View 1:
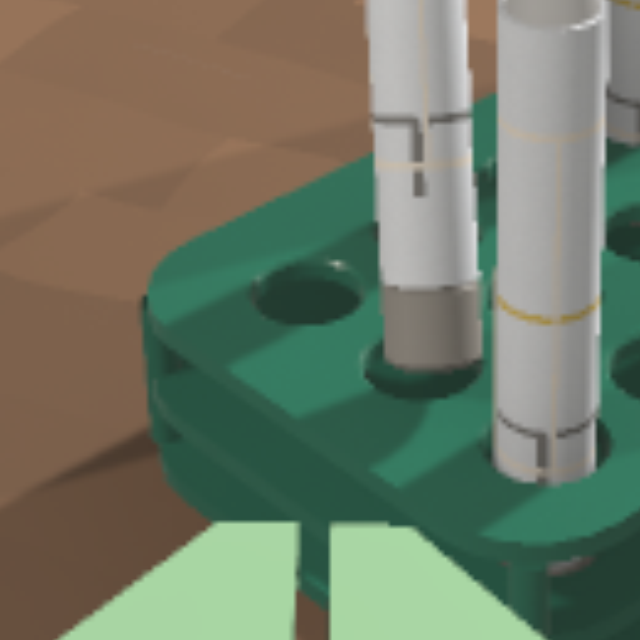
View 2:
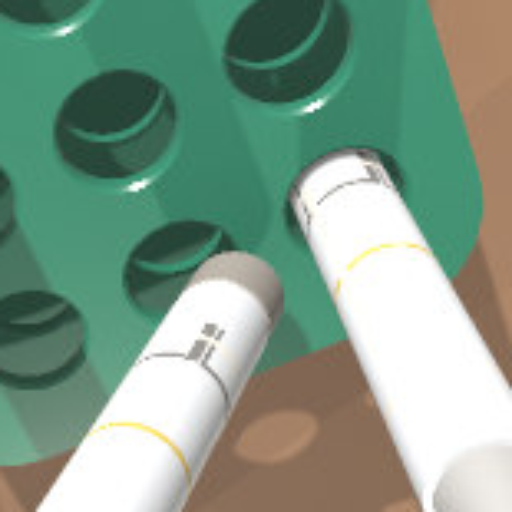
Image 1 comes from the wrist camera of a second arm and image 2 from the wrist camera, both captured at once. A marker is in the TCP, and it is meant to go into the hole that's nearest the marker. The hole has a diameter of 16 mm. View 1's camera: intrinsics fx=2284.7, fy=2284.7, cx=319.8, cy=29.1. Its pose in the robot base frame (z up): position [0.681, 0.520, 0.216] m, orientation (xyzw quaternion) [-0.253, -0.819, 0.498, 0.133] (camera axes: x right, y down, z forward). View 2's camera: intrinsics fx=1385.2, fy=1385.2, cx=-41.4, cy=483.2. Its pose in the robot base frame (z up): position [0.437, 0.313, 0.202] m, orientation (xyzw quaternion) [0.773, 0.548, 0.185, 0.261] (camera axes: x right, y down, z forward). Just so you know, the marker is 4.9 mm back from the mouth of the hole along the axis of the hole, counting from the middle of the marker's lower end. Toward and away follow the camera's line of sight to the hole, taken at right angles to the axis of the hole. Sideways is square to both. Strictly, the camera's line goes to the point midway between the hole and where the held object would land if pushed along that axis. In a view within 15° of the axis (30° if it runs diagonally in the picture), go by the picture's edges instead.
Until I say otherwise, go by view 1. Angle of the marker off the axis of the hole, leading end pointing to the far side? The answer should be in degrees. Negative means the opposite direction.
-23

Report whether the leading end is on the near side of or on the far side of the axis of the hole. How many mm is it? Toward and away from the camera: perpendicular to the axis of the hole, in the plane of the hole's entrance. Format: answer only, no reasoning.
Near side, 6.7 mm

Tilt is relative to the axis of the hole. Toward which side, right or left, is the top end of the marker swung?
left

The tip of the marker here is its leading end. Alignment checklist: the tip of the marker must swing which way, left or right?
left

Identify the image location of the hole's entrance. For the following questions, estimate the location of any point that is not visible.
(420, 362)

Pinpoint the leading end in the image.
(434, 362)

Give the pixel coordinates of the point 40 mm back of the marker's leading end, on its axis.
(418, 62)

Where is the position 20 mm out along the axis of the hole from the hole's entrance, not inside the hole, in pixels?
(418, 239)

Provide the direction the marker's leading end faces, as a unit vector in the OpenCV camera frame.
[0.05, 1.00, 0.08]

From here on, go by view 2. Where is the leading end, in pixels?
(238, 293)

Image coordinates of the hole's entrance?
(183, 275)

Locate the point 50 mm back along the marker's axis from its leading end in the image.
(132, 474)

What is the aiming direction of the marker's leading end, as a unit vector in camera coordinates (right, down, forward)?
[0.39, -0.50, 0.77]

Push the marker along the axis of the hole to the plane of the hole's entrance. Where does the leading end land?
(232, 276)

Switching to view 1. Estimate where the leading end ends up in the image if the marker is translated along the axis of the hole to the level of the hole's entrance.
(434, 392)

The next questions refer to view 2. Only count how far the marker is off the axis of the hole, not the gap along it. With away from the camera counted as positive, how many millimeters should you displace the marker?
-2.5 mm

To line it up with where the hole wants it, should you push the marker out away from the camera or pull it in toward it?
Pull in
